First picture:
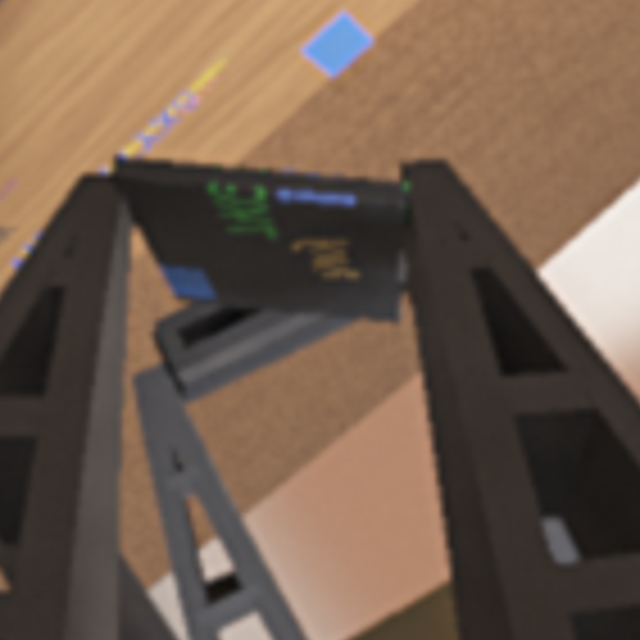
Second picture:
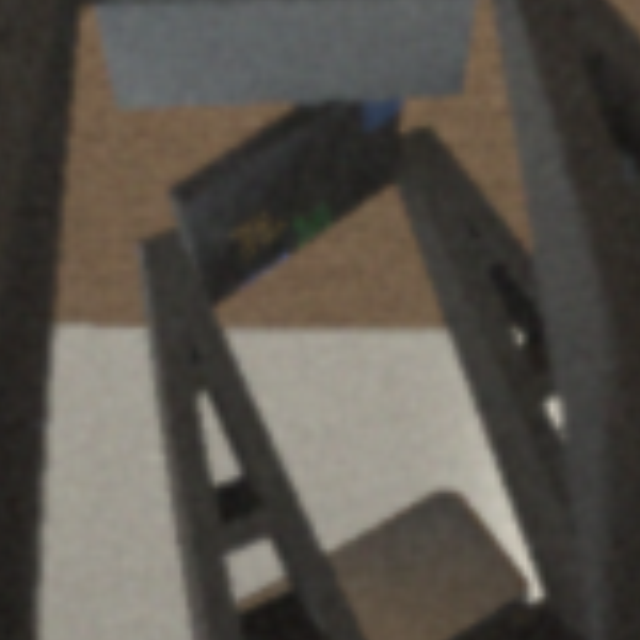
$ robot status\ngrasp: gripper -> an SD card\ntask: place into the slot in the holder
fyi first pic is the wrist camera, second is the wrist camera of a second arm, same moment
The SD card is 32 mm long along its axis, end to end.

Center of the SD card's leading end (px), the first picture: (288, 304)
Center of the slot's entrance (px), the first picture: (279, 292)
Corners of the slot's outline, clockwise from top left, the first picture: (174, 330), (371, 234), (381, 254), (184, 350)
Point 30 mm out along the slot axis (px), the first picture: (279, 232)
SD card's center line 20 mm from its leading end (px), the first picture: (269, 234)
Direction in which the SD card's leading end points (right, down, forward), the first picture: [0.02, 0.41, 0.91]
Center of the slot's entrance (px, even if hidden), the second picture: (288, 71)
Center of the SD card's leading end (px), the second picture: (290, 121)
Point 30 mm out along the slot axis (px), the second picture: (295, 244)
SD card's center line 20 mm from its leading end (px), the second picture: (296, 201)
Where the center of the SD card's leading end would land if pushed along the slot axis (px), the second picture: (289, 93)
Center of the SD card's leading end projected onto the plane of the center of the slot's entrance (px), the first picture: (288, 309)
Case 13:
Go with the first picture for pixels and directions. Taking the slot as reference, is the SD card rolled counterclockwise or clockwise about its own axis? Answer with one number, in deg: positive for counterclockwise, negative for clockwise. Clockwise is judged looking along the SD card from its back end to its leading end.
-33.8
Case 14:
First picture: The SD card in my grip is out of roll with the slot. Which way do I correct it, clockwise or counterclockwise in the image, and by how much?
Counterclockwise, by 33.8°.
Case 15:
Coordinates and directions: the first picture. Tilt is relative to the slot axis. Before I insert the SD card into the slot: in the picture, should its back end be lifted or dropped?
Dropped
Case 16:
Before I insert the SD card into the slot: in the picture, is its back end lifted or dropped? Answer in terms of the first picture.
Lifted
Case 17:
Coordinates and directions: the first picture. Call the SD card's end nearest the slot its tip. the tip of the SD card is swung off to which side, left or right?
right
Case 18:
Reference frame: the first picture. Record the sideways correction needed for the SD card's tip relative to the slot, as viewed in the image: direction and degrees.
Left, 5.5°
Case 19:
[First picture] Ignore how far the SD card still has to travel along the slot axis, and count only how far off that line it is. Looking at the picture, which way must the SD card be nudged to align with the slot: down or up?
Up
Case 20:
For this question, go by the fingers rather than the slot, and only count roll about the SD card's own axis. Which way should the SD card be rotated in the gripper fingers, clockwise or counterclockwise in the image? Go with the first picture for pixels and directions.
Counterclockwise
